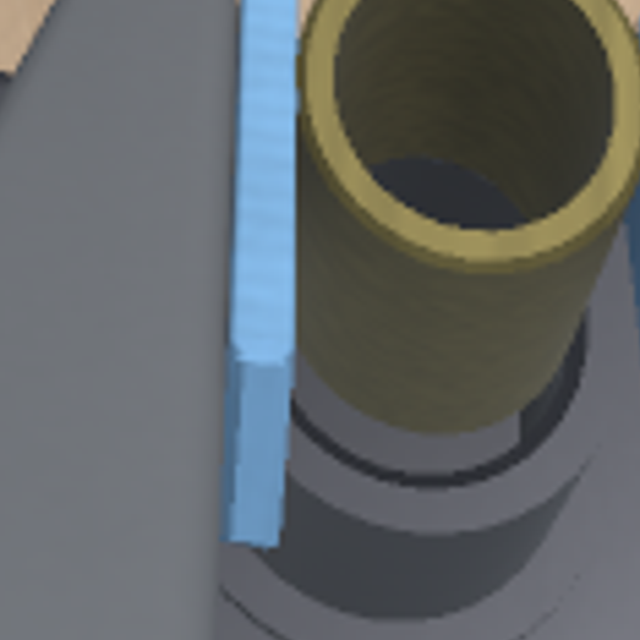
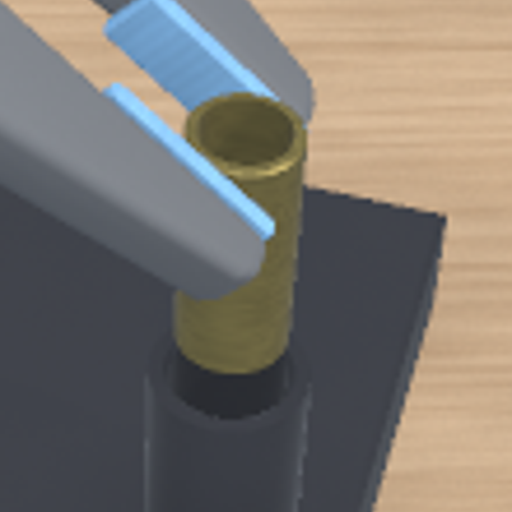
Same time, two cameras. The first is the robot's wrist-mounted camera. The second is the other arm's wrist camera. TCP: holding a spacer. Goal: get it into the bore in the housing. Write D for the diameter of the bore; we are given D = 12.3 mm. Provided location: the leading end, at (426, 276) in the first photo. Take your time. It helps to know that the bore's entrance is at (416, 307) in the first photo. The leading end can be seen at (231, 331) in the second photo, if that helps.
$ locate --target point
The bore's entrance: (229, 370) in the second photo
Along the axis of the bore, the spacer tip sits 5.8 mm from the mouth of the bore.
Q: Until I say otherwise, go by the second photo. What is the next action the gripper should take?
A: It's lined up and straight, so guide it straight in.
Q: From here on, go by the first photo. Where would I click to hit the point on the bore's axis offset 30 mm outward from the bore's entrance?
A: (476, 108)
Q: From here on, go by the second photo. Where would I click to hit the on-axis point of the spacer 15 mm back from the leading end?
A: (239, 223)
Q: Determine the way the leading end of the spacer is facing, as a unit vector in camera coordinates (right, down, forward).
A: [-0.06, 0.59, 0.80]
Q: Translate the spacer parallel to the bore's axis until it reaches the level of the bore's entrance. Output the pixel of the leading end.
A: (229, 370)
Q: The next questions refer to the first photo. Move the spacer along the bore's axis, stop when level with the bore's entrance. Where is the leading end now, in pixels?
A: (416, 309)
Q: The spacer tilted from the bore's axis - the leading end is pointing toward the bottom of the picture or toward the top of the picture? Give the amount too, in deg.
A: 0°
